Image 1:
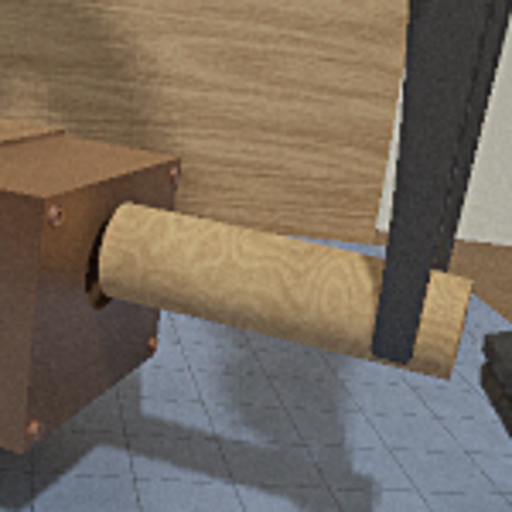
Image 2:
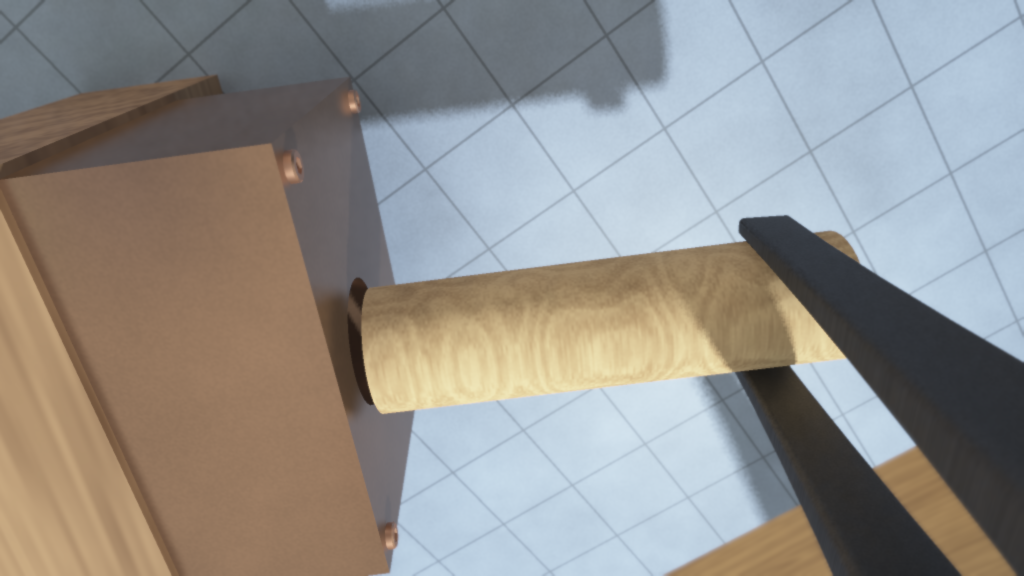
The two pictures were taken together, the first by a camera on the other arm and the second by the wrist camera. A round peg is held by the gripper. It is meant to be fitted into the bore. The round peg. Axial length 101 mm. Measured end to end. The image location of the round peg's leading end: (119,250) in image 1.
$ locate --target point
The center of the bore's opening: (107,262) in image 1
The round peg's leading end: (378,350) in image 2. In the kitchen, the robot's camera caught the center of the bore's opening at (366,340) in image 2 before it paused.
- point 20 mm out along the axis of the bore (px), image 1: (170,277)
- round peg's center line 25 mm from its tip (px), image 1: (199,268)
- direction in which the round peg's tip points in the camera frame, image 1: [-0.92, -0.24, 0.32]
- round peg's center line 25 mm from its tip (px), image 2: (489,336)
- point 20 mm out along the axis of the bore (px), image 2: (452,329)
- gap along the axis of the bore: 0.35 cm
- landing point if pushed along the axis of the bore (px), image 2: (362,351)
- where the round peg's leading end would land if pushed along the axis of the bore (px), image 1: (109,247)

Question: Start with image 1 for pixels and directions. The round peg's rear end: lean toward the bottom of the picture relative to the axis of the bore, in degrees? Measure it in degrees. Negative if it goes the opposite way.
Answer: 0.1

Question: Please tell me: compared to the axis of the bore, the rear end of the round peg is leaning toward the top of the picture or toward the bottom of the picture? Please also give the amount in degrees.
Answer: 0.1° down

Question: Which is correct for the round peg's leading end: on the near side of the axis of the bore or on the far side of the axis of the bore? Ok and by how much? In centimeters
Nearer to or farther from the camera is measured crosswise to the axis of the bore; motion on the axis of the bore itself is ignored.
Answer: 0.15 cm to the near side

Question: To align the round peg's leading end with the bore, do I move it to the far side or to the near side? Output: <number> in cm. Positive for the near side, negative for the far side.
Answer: -0.15
